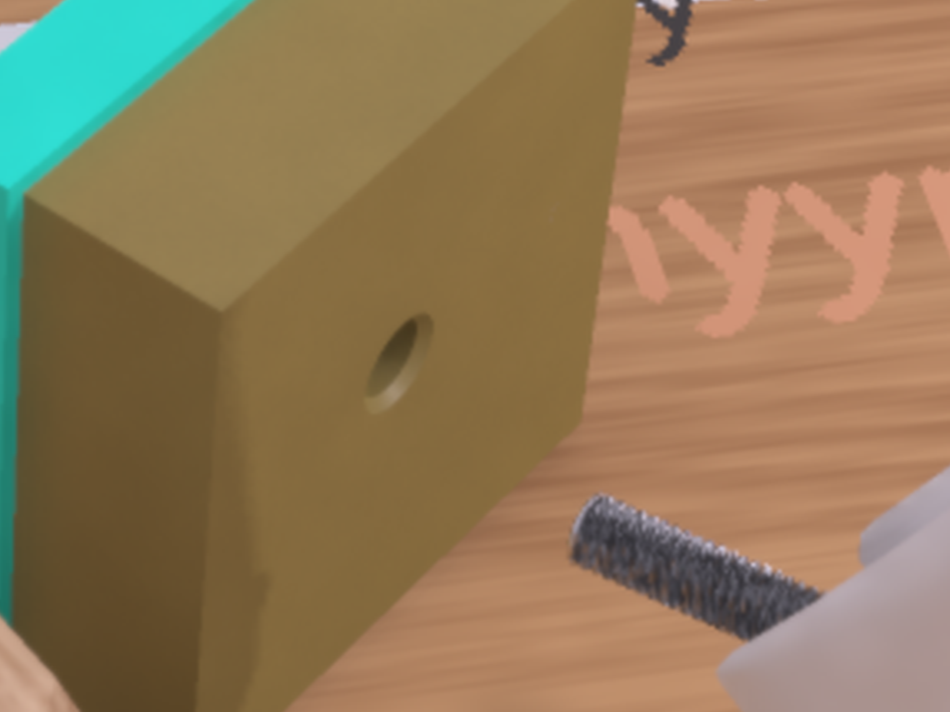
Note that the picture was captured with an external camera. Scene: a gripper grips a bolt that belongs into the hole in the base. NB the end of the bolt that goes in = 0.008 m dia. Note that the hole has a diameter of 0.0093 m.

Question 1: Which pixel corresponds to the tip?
(585, 527)
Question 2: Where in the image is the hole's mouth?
(399, 363)
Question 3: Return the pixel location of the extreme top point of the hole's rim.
(422, 324)
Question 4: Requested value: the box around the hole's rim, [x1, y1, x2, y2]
[371, 323, 426, 403]
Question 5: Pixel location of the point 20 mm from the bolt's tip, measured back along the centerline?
(760, 606)
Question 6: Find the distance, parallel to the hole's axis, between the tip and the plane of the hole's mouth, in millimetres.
28.3 mm
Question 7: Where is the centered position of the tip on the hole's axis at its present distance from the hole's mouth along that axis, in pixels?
(624, 497)
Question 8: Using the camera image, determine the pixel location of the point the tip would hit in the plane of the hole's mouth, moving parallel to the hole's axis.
(358, 391)
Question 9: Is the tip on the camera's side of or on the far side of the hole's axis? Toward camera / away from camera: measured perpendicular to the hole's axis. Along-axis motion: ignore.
Camera's side
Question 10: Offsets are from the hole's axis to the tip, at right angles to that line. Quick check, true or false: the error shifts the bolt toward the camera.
True
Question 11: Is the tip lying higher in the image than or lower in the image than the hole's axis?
Lower
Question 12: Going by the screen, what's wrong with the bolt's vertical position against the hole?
It's low
